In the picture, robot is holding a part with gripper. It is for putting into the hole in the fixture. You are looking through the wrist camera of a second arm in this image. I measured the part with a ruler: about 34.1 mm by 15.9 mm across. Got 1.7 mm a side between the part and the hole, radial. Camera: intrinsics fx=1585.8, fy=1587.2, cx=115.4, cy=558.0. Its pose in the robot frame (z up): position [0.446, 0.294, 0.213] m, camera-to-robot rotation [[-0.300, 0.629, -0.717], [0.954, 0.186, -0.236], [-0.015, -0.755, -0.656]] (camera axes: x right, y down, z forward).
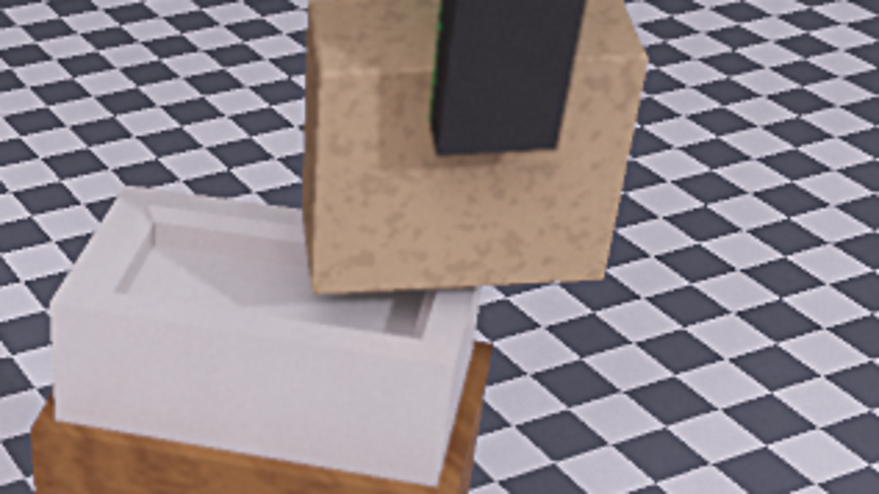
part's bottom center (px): (447, 248)
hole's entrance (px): (275, 268)
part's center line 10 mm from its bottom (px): (455, 178)
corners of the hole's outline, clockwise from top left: (154, 211), (437, 251), (411, 331), (110, 285)
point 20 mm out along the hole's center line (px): (284, 119)
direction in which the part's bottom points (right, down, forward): [0.06, 0.68, 0.74]
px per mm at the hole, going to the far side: 4.1
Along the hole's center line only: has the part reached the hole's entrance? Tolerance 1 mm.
no
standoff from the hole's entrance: 5.2 mm
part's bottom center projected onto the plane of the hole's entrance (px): (442, 285)
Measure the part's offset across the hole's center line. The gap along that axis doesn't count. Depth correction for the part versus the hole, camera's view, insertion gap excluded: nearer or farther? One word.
farther
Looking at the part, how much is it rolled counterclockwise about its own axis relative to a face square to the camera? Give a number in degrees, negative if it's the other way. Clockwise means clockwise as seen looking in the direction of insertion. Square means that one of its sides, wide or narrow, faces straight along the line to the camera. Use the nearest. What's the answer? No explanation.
12
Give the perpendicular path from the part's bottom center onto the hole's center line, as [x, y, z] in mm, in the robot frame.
[1.6, -20.7, 0.0]
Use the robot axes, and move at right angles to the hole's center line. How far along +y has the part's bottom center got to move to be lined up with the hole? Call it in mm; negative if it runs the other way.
-20.7
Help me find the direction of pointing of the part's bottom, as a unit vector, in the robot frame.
[-0.12, 0.01, -0.99]
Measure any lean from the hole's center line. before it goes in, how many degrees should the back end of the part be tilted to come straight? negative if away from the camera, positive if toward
-7°
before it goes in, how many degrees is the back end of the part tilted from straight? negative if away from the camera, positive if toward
+7°
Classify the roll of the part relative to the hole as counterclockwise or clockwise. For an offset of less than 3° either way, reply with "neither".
counterclockwise
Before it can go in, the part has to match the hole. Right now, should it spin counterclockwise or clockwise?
clockwise
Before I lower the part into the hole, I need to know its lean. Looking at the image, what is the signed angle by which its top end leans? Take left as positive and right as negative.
2°
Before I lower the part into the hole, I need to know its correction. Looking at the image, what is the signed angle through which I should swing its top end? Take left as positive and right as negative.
-2°
